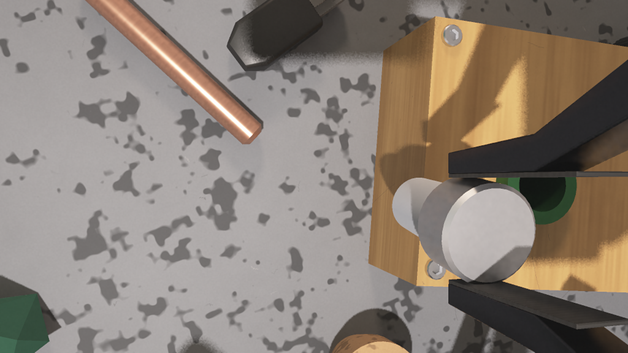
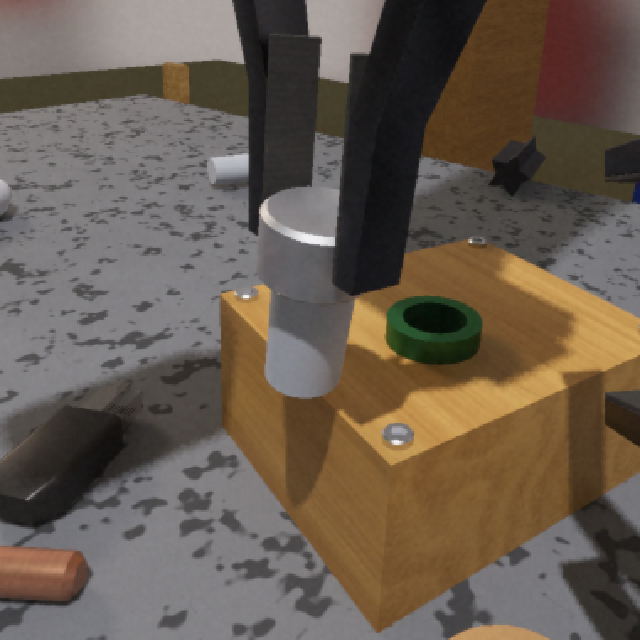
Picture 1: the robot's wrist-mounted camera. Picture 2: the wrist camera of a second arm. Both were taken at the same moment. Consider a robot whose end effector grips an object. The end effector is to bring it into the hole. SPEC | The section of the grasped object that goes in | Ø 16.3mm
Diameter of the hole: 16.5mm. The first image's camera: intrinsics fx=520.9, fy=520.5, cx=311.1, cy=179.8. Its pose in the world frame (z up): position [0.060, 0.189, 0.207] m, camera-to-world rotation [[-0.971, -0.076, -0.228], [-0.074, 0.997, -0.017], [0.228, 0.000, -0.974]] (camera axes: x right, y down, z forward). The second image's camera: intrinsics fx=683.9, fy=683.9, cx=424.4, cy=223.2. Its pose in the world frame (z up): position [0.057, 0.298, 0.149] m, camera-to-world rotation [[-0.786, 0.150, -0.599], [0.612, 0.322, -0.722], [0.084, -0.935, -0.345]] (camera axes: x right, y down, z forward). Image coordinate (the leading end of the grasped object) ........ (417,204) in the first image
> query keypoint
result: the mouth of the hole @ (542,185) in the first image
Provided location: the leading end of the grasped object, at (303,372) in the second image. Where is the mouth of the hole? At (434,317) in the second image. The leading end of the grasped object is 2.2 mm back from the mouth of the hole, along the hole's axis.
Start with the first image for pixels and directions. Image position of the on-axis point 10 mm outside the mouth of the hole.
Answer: (565,185)
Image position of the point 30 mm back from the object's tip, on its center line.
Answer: (473,228)
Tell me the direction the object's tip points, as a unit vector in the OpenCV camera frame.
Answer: [-0.23, -0.14, 0.96]
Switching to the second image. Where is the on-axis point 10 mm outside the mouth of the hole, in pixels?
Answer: (438,281)
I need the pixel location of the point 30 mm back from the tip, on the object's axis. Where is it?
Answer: (319,246)
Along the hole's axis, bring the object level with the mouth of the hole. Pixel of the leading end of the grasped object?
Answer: (303,382)
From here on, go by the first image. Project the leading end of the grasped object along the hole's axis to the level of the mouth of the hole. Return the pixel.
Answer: (414,203)
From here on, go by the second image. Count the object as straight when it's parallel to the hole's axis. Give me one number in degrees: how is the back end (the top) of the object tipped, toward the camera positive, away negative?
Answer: +6°
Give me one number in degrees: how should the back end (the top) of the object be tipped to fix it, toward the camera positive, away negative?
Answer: -6°
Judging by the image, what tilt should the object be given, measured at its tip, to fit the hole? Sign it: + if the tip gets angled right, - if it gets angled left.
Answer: 5°
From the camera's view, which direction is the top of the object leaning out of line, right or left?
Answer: Right
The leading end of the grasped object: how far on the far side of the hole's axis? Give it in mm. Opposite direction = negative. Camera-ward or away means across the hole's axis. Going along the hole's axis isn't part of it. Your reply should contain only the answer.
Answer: -31.7
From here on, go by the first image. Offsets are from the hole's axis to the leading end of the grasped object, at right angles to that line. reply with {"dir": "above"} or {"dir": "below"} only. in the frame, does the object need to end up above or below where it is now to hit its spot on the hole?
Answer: {"dir": "above"}
